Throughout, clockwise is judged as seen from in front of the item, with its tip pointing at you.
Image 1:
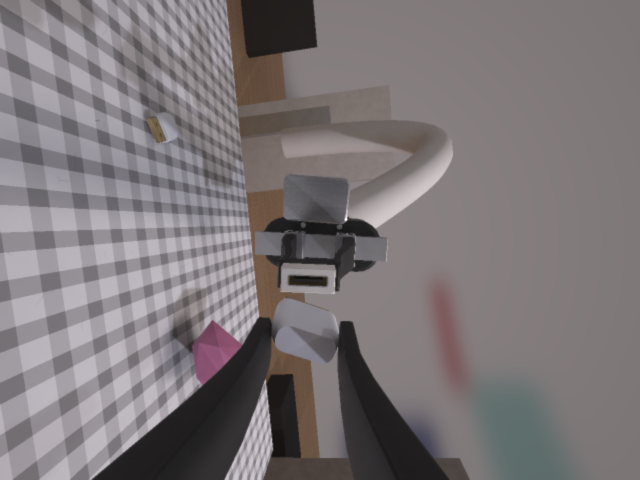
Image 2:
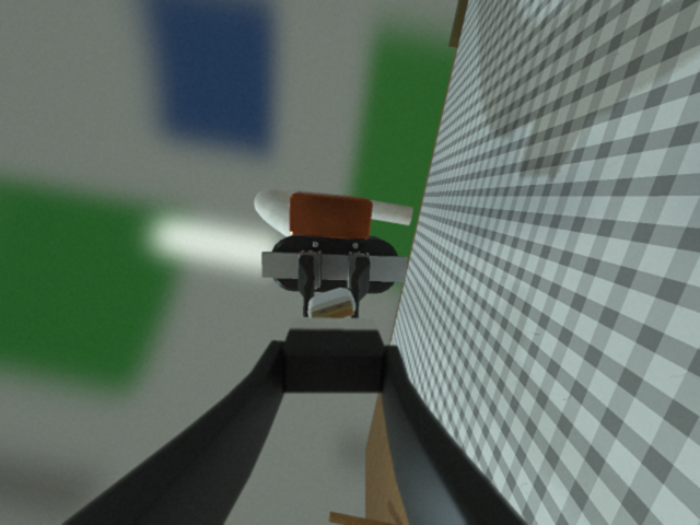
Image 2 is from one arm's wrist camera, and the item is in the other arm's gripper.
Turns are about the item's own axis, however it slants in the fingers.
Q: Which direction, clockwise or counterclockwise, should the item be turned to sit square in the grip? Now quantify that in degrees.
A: 18° clockwise

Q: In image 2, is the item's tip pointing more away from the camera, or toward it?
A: Toward

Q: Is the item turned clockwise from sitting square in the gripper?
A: No
